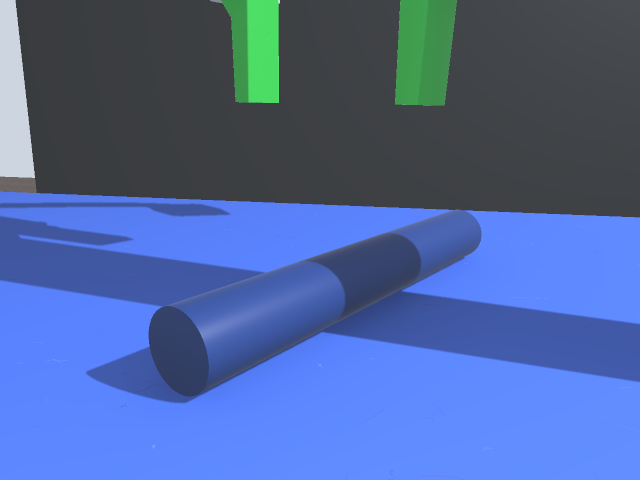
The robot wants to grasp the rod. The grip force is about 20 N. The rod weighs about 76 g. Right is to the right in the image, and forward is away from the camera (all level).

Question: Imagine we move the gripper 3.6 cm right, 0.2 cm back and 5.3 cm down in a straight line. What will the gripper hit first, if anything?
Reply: Nothing
